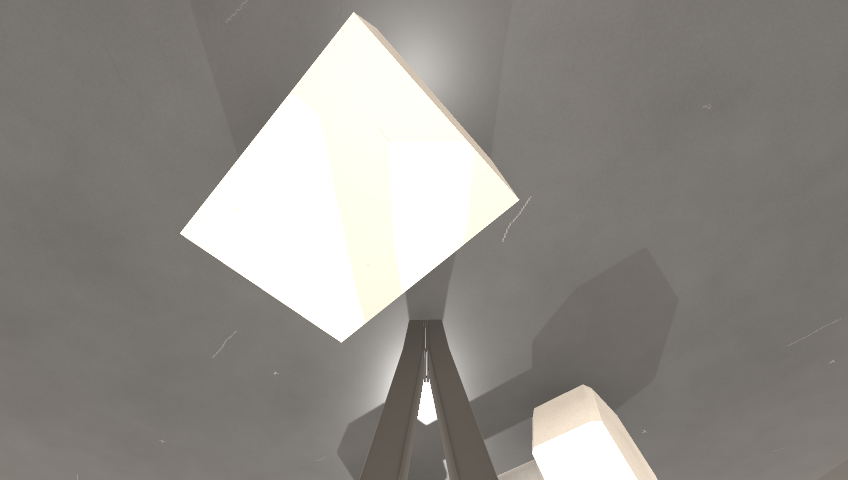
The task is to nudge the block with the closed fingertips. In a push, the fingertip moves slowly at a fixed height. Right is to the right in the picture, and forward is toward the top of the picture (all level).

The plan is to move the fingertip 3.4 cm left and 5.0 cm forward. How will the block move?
It slides, and turns clockwise by about 30° (seen from above).
